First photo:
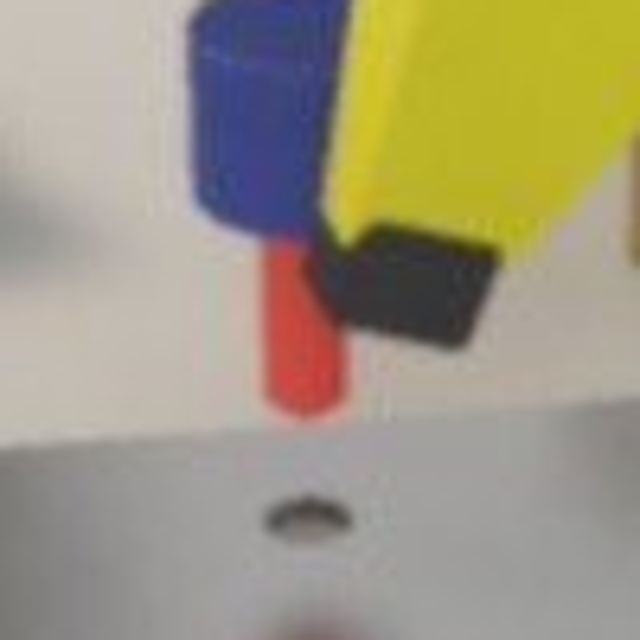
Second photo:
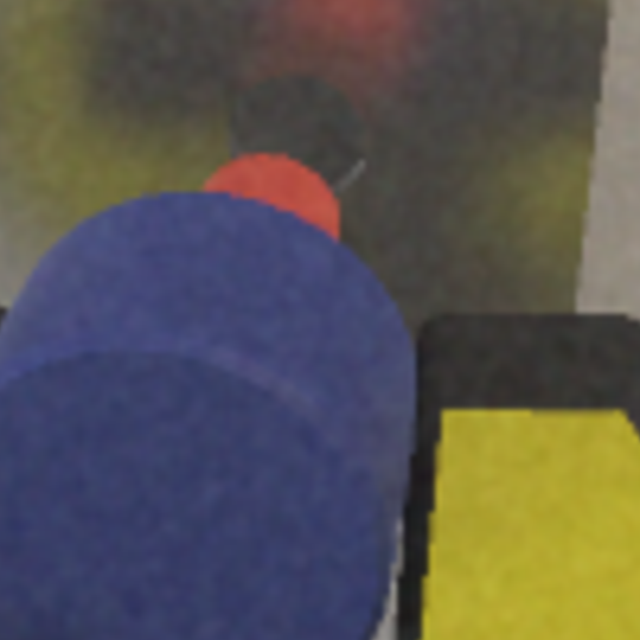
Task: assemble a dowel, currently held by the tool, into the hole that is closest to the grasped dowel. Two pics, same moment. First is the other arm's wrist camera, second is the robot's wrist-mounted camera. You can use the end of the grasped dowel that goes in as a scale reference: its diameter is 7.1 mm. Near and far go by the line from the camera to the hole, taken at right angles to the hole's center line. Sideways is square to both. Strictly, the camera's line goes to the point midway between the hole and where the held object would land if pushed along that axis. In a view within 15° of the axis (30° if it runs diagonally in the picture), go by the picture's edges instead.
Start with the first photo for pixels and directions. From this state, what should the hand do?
It's lined up and straight, so guide it straight in.
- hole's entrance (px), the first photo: (309, 520)
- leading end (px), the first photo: (306, 403)
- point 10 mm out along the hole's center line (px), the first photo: (306, 414)
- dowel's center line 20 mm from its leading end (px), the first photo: (301, 179)
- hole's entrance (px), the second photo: (296, 140)
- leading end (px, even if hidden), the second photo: (270, 215)
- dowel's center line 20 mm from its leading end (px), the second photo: (207, 392)
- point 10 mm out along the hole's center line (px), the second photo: (271, 208)
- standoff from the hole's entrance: 11 mm
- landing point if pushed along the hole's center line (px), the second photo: (297, 140)
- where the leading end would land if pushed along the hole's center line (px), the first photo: (308, 520)
